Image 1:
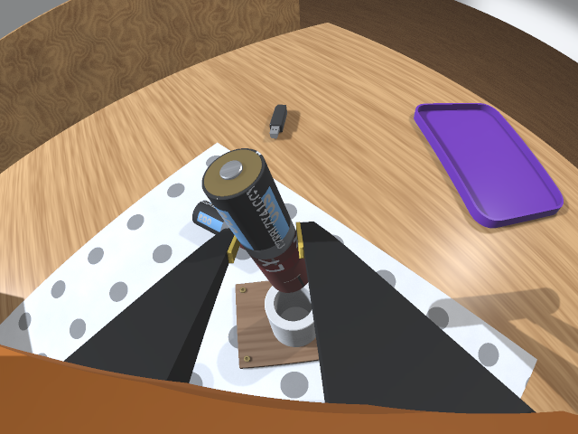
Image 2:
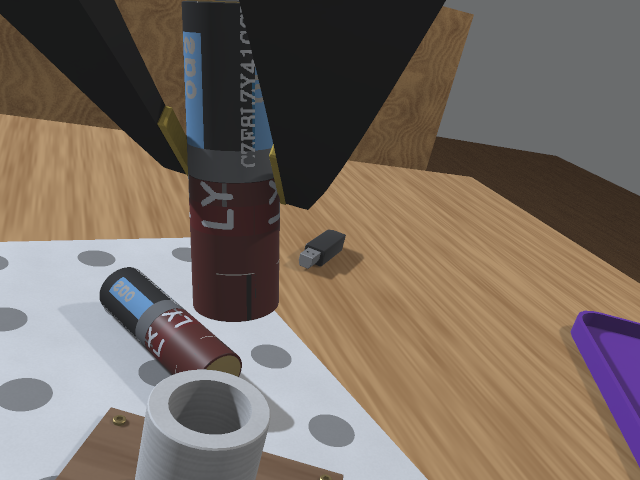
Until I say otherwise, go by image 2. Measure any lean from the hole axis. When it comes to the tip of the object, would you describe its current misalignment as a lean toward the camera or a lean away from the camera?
Toward
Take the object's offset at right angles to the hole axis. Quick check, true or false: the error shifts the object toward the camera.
False
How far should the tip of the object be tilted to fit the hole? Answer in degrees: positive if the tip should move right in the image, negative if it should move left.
-11.3°
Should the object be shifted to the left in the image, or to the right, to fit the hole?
It should be shifted to the left.
